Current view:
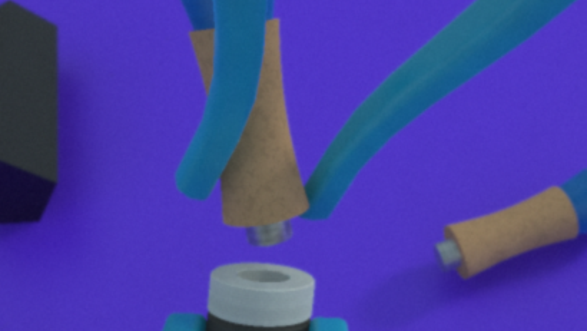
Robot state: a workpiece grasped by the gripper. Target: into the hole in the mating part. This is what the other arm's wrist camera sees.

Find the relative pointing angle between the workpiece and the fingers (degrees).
42.4

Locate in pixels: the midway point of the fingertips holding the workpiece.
(252, 201)

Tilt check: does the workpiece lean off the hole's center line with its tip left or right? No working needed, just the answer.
Right

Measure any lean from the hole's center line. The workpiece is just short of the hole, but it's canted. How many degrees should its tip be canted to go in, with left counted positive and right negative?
+14.6°

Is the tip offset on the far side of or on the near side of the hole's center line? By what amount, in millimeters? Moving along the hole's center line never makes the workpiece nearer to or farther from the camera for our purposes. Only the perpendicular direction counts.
17.8 mm to the far side

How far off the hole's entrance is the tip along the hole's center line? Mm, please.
4.1 mm

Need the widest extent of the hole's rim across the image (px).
52

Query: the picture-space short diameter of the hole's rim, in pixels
13

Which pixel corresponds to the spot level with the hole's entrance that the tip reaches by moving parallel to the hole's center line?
(268, 256)

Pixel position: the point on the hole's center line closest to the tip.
(265, 255)

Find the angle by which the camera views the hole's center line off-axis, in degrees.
75.8

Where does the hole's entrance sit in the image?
(263, 275)

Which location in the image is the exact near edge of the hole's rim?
(262, 281)

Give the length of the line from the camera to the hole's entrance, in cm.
16.5 cm

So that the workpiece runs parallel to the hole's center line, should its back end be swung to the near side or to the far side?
Far side

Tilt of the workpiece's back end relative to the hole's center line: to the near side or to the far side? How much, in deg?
5.8° to the near side

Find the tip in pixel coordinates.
(270, 239)

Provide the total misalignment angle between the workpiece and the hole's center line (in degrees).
15.7
